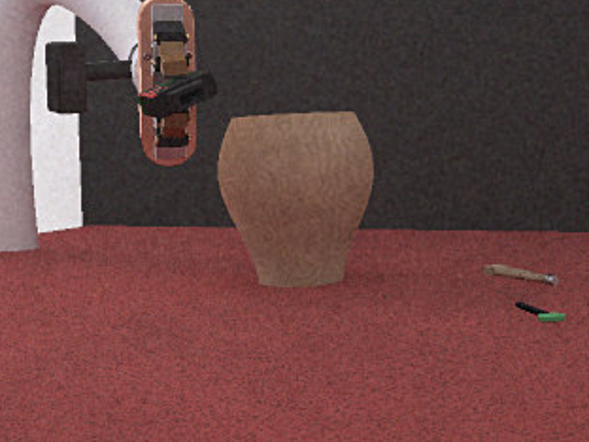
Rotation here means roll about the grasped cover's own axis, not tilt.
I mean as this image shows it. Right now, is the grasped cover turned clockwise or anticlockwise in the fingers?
Anticlockwise

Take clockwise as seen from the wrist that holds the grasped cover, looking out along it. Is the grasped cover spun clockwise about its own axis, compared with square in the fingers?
Yes

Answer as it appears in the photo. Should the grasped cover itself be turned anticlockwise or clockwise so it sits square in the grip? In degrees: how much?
19° clockwise
